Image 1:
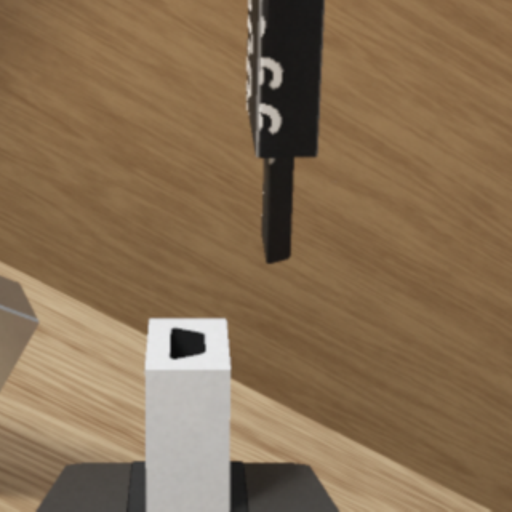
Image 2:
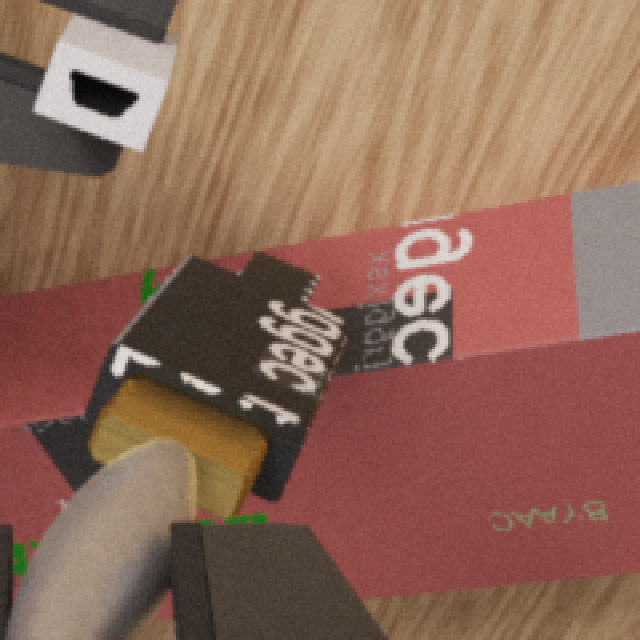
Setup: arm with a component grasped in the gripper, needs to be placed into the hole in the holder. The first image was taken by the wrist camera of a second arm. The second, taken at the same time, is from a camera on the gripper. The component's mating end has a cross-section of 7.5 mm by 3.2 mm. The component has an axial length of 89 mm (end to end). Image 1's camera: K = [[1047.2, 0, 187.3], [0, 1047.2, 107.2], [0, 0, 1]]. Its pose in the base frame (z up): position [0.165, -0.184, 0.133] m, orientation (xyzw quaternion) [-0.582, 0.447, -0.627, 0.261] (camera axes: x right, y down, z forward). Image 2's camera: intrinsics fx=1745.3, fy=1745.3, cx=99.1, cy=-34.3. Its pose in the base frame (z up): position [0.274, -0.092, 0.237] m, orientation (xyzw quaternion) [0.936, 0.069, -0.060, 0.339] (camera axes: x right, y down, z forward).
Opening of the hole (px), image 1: (187, 343)
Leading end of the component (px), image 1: (276, 249)
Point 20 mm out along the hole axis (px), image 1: (187, 153)
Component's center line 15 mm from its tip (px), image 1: (279, 140)
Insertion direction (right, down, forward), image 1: [0.00, 0.98, 0.20]
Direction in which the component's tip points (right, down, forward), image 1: [0.00, 0.93, 0.37]
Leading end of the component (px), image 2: (283, 276)
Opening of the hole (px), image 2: (100, 96)
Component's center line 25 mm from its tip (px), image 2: (241, 345)
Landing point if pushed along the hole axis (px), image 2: (283, 272)
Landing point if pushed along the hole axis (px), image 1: (276, 260)
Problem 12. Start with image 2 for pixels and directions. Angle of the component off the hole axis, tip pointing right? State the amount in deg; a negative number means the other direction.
10.1
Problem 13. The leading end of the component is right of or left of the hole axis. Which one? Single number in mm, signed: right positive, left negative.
22
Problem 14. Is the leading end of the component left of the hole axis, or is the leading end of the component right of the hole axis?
Right
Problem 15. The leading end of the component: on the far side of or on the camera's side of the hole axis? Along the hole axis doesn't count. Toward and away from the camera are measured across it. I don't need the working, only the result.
Far side
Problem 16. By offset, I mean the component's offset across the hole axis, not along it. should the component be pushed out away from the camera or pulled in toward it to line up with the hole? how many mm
pulled in toward the camera, 16 mm
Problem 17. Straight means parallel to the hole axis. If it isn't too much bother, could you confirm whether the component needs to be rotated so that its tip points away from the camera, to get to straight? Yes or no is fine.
No
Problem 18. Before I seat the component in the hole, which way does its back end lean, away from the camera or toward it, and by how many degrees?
Toward the camera, by 2.5 degrees.
